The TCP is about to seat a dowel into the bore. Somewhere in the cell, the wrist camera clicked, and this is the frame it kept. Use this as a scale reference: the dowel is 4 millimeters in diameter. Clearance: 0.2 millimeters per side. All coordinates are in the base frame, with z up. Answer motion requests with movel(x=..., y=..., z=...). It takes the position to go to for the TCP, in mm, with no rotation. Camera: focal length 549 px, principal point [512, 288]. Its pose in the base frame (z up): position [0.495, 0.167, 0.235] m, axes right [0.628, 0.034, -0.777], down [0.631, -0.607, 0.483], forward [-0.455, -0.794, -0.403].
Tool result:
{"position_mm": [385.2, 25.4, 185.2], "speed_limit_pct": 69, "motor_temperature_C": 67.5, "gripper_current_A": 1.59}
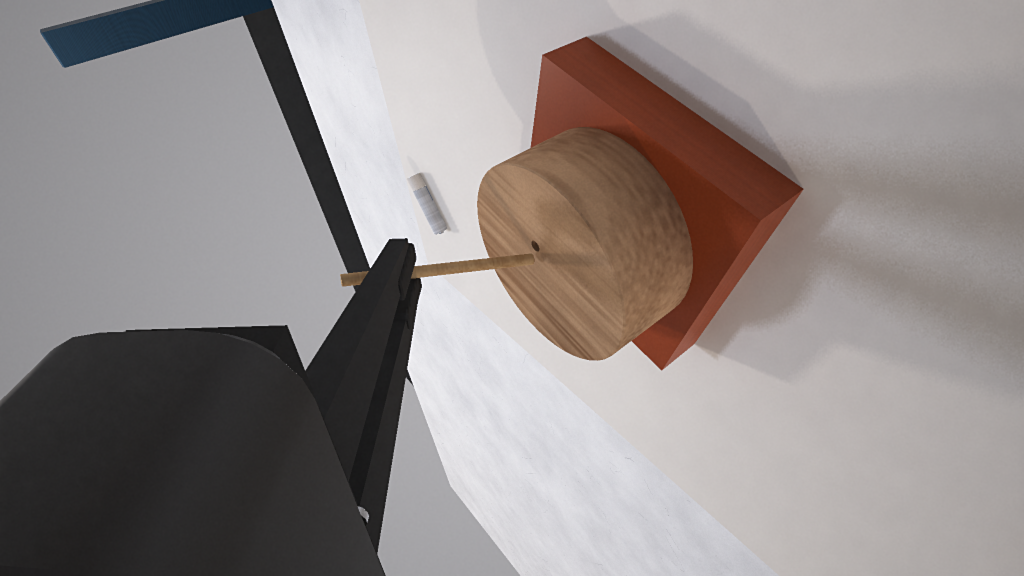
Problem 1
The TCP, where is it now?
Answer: [385.2, 25.4, 185.2]

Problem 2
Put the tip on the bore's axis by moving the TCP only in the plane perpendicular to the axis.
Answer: movel(x=383.7, y=29.3, z=185.2)
